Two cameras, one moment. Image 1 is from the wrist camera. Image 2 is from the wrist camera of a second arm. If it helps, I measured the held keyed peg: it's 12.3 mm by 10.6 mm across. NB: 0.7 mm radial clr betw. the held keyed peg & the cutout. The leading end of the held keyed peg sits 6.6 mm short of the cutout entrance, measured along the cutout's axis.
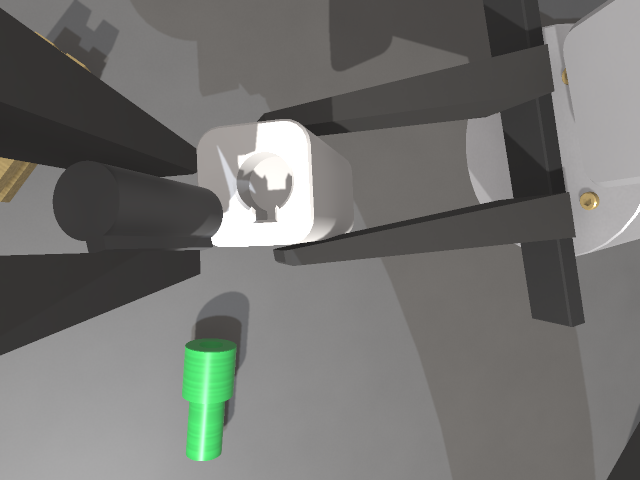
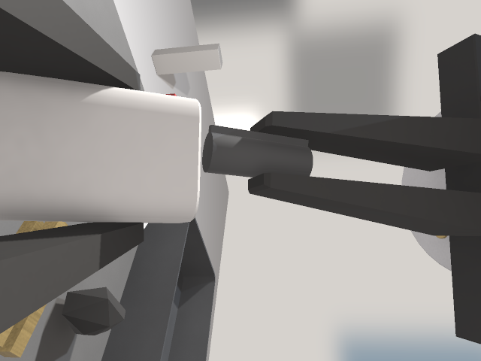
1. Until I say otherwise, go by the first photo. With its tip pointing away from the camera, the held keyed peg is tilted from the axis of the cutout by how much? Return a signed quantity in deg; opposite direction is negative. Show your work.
If it were straight, the held keyed peg would be seen about 30° from end-on
It's seen about 30° from end-on
Its rear end leans 30 - 30 = 0°
=> 0
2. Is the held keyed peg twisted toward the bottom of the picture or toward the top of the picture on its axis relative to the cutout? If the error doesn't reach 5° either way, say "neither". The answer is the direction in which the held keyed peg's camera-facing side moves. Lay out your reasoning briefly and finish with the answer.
Across its tip, its midline runs from (190, 184) to (206, 244)
Matched to the cutout, that would run from (197, 182) to (199, 246)
So it's rolled about 14° toward the top of the picture
=> Up
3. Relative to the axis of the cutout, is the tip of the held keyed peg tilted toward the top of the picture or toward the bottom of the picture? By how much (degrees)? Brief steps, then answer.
Tip at (198, 214)
20 mm back along its center line: (128, 206)
If it were straight, that would be at (128, 211)
The difference has a component of 4.9 px toward the top of the picture
At about 6.68 px/mm, that's 4.9 / 6.68 = 0.7 mm
Its rear end leans asin(0.7 / 20) = 2° that way, so its tip points toward the bottom of the picture
=> Down, 2°
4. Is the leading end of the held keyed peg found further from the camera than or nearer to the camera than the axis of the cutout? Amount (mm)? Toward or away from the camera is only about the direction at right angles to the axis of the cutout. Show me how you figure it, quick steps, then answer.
The first photo: tip at (198, 214), cutout at (262, 181)
The second photo: tip at (207, 152), cutout at (190, 165)
Let g be the gap along the axis, d the offset away from the first photo's camera, and s the offset downward in the first photo
s ≈ 8.2 mm
In the first photo it looks 10.5 mm out along the axis: 0.38 g + 0.92 d - 0.11 s = 10.5
In the second photo it looks 4.1 mm out along the axis: 0.98 g - 0.18 d - 0.07 s = 4.1
Solving: g = 6.5 mm, d = 9.7 mm
=> Further, 9.7 mm
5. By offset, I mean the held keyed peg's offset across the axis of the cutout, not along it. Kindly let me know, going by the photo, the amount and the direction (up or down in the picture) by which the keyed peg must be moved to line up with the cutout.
Up, 8.2 mm
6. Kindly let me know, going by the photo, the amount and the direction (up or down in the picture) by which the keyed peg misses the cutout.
Down, 8.2 mm
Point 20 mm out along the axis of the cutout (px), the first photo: (214, 169)
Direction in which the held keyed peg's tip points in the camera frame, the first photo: [0.25, 0.01, 0.97]
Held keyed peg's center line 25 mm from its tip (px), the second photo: (292, 163)
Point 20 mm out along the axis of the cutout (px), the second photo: (273, 172)
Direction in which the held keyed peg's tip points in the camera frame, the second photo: [-0.94, -0.10, -0.34]
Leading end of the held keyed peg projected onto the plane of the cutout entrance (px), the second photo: (181, 149)
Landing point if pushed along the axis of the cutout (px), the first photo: (214, 215)
